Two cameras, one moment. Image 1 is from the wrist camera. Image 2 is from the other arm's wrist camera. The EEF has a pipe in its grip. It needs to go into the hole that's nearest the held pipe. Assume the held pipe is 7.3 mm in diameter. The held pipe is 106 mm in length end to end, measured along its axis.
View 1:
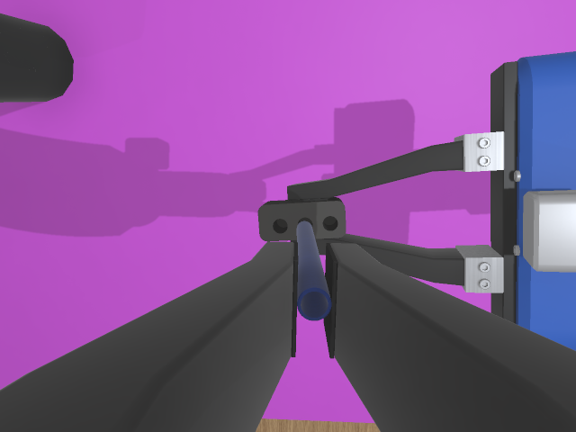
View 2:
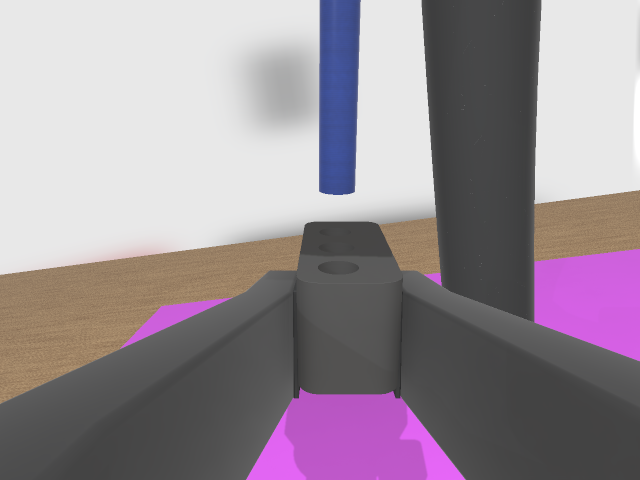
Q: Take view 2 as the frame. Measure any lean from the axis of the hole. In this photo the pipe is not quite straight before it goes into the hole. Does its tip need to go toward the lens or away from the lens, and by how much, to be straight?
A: Toward the lens, 3°
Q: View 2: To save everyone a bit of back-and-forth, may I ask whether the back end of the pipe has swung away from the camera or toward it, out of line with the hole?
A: Toward
